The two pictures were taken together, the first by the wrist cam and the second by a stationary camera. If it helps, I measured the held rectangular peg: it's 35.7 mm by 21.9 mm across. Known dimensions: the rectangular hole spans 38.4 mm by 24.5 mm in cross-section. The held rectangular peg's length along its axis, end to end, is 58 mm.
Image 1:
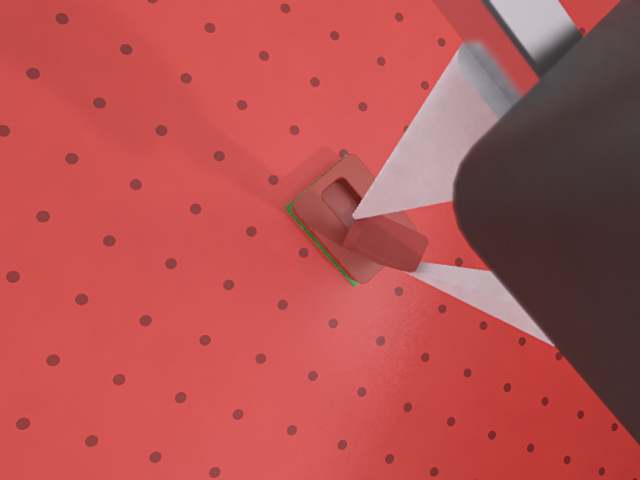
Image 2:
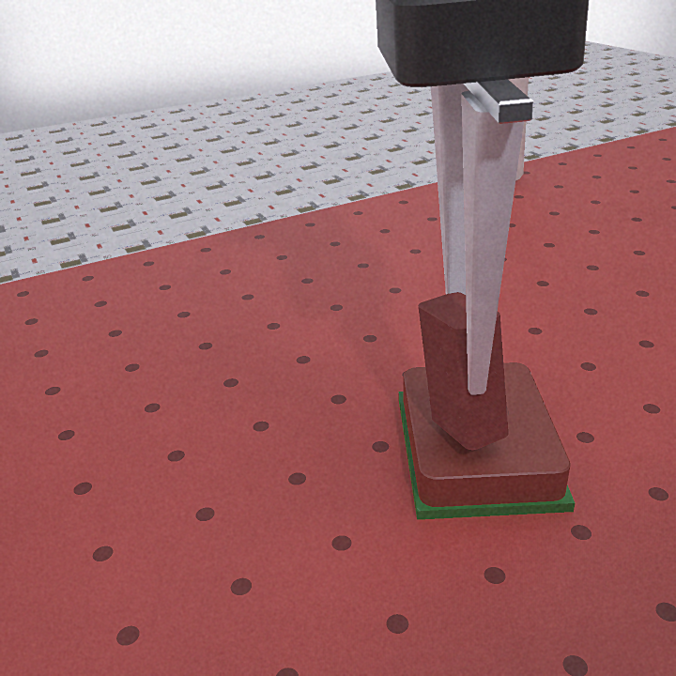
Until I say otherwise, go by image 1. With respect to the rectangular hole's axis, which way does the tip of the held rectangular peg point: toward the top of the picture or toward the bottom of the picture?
down

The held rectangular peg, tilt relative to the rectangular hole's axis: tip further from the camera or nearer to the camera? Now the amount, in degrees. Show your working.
Tip at (368, 243)
50 mm back along its center line: (387, 242)
If it were straight, that would be at (401, 243)
The difference has a component of 12.6 px nearer to the camera
At about 1.65 px/mm, that's 12.6 / 1.65 = 7.6 mm
Its rear end leans asin(7.6 / 50) = 9° that way, so its tip points further from the camera
=> 9° further

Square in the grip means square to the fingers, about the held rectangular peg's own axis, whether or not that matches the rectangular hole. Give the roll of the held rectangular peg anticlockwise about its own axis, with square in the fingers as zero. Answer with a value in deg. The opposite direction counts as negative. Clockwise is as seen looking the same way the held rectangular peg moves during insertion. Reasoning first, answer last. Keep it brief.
Across its tip, its midline runs from (362, 256) to (374, 230)
Square in the fingers, that would run from (358, 253) to (379, 234)
So it's rolled about 22° anticlockwise
=> 22

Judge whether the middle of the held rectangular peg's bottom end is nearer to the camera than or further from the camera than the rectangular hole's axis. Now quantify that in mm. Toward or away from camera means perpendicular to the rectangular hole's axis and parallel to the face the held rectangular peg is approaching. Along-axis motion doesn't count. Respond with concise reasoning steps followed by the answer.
Image 1: tip at (368, 243), rectangular hole at (346, 203)
Image 2: tip at (468, 425), rectangular hole at (476, 395)
Let g be the gap along the axis, d the offset away from image 1's camera, and s the offset downward in image 1
s ≈ 34.1 mm
In image 1 it looks 0.8 mm out along the axis: 0.32 g + 0.92 d - 0.24 s = 0.8
In image 2 it looks -13.8 mm out along the axis: 0.81 g - 0.16 d - 0.57 s = -13.8
Solving: g = 8.3 mm, d = 6.9 mm
=> 6.9 mm further

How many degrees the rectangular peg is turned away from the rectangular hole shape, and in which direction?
23° counterclockwise

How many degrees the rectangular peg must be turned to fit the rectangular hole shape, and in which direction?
23° clockwise

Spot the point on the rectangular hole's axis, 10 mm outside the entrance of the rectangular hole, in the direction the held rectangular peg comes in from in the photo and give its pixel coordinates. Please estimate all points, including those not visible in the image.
(350, 201)

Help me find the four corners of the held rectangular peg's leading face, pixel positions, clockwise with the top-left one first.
(353, 220), (396, 240), (384, 266), (341, 246)

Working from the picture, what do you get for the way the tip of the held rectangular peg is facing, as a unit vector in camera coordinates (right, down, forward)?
[-0.01, 0.03, 1.00]

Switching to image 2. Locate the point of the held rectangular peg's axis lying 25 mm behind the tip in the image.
(464, 378)

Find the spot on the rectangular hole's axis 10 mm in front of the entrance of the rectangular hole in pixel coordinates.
(477, 379)

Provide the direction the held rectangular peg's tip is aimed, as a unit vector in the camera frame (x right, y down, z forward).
[0.16, 0.89, 0.43]

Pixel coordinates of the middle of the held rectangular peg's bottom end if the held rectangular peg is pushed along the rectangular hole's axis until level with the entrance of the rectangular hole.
(468, 439)

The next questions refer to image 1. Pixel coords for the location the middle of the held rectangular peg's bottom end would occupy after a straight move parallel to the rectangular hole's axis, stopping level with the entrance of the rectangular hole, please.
(364, 243)

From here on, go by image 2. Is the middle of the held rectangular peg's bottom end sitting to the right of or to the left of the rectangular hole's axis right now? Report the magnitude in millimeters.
2.6 mm left

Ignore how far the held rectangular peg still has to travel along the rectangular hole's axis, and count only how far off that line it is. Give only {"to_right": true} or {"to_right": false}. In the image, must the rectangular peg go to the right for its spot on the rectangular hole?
{"to_right": true}
